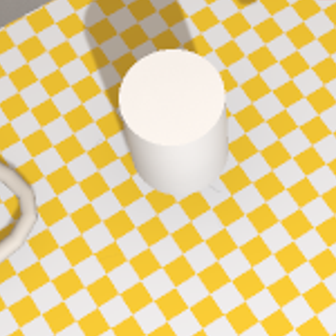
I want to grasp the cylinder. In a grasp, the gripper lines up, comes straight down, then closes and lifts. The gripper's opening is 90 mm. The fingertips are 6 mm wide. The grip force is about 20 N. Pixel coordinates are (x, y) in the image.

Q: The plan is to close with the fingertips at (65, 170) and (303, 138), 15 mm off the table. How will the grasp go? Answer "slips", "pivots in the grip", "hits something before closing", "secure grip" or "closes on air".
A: secure grip
